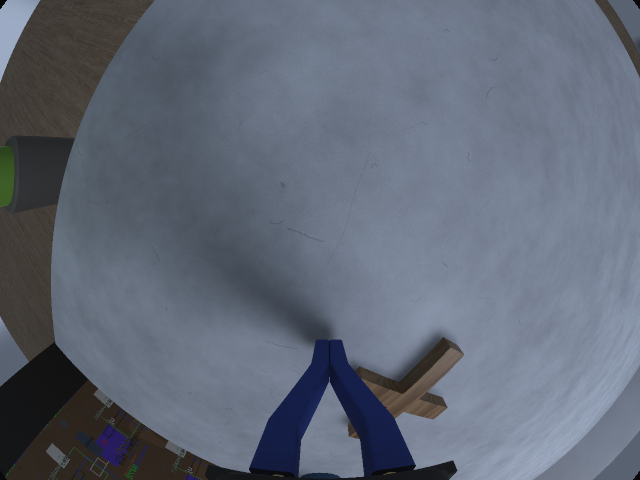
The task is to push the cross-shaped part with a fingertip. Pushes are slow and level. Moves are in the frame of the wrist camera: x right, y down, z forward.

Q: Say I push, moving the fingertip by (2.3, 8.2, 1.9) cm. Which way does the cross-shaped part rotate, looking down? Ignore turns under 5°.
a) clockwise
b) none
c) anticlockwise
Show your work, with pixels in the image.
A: The push goes from (328, 350) to (354, 423).
In the image, it goes mostly down.
The center of mass is at (401, 397).
The push's line passes left of the center of mass.
Pushing down, left of the center of mass, turns it counterclockwise.
Answer: c

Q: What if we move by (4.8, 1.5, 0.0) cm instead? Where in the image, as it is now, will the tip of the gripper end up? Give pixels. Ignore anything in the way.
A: (400, 366)

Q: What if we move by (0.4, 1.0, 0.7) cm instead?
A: (334, 358)
